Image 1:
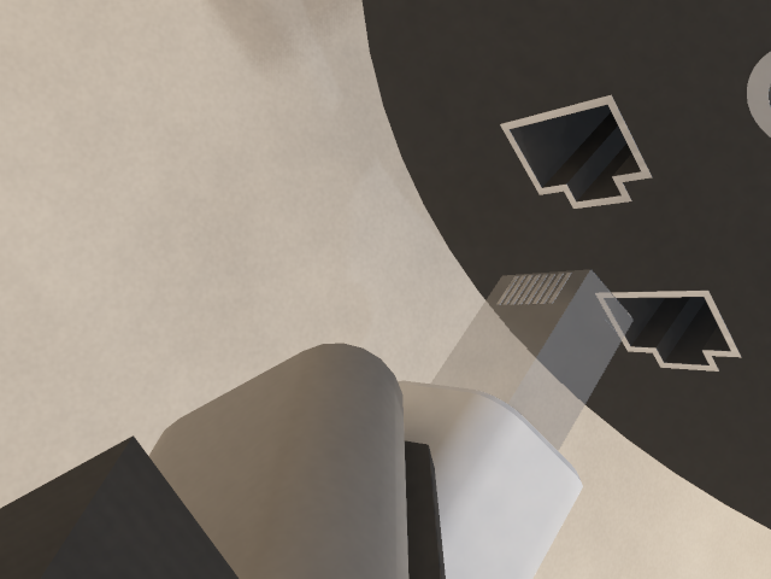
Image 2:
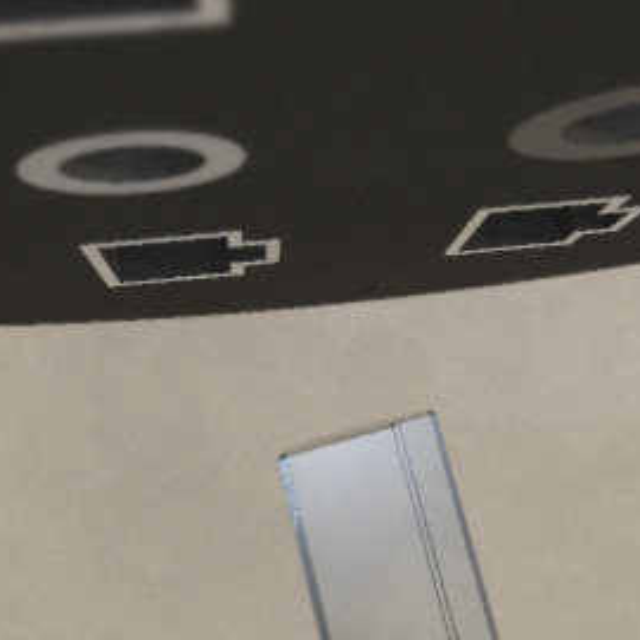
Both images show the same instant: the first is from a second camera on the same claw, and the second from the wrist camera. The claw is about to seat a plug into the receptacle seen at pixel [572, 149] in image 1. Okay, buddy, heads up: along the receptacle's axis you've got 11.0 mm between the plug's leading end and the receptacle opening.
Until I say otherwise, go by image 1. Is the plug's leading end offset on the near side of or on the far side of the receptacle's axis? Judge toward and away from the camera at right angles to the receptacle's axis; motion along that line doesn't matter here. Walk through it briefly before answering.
Image 1: tip at (565, 294), receptacle at (572, 149)
Image 2: tip at (337, 435), receptacle at (169, 261)
Let g be the gap along the axis, d the offset away from image 1's camera, and s the offset to the right in image 1
s ≈ 8.3 mm
In image 1 it looks 9.9 mm out along the axis: 0.73 g + 0.68 d - 0.05 s = 9.9
In image 2 it looks 10.4 mm out along the axis: 0.98 g + 0.15 d - 0.1 s = 10.4
Solving: g = 10.9 mm, d = 3.4 mm
Answer: far side
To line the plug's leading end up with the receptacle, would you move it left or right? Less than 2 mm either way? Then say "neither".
left
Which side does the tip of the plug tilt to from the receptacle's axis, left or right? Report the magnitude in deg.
left, 6°
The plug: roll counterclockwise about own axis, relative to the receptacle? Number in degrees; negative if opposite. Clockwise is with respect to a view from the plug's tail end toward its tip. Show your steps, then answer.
Across its tip, its midline runs from (537, 262) to (592, 325)
Matched to the receptacle, that would run from (539, 262) to (590, 325)
So it's rolled about 4° counterclockwise
Answer: 4
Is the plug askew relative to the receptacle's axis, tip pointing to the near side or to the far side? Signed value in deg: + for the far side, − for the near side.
-7
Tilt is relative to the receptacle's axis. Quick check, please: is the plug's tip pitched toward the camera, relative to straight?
Yes
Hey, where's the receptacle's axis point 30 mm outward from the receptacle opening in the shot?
(376, 364)
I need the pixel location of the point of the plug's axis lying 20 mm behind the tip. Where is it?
(452, 478)
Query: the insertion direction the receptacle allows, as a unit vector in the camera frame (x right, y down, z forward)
[0.62, -0.64, 0.46]
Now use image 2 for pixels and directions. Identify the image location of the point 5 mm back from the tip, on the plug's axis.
(360, 526)
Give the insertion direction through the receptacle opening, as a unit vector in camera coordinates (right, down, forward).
[-0.11, -0.94, 0.34]
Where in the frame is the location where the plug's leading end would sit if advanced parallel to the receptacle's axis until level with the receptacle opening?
(318, 243)
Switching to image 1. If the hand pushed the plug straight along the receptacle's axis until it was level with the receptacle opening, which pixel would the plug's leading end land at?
(623, 222)
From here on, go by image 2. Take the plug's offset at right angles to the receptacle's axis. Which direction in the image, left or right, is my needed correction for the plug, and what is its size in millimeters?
Left, 8.9 mm
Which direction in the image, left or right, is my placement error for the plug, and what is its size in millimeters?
Right, 8.9 mm
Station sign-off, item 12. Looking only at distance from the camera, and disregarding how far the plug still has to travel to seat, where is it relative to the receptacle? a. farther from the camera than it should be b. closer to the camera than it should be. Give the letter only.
b
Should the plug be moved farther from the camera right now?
Yes
